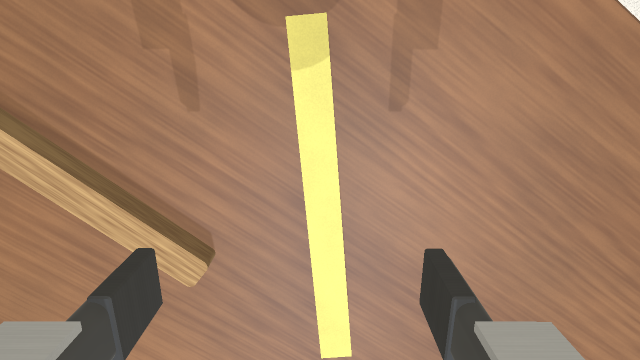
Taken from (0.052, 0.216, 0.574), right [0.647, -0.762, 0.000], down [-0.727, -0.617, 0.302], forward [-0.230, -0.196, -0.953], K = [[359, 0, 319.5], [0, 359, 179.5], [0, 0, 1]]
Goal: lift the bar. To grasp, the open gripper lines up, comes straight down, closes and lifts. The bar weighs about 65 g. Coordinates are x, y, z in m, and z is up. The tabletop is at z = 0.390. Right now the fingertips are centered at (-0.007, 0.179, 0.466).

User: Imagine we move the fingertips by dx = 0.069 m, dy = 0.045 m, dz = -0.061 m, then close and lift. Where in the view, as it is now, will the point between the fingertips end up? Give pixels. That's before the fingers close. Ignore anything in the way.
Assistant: (320, 34)

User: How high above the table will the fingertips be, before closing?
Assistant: 0.015 m

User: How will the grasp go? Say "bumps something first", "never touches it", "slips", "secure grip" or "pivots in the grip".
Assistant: secure grip
